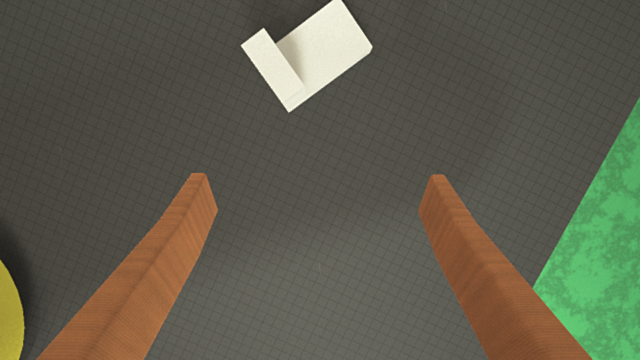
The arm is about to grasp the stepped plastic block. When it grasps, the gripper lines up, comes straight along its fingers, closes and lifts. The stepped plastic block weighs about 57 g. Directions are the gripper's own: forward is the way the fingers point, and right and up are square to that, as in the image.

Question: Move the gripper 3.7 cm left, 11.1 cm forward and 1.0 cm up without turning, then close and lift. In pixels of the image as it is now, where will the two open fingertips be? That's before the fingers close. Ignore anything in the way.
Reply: (205, 77) and (332, 78)

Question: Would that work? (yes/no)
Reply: yes

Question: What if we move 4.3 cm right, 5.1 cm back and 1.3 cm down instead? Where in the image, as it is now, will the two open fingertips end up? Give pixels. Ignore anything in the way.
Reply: (309, 331) and (593, 332)

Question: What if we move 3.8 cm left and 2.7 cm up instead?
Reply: (89, 138) and (339, 141)

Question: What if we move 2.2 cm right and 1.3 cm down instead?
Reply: (267, 213) and (464, 215)

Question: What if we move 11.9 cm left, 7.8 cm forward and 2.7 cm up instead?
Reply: (39, 68) and (195, 69)

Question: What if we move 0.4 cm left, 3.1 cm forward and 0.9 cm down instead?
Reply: (225, 166) and (395, 167)

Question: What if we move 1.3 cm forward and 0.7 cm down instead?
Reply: (223, 185) and (412, 187)

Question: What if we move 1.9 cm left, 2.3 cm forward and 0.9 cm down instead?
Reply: (193, 176) and (369, 177)

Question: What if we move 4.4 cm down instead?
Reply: (232, 253) and (402, 254)
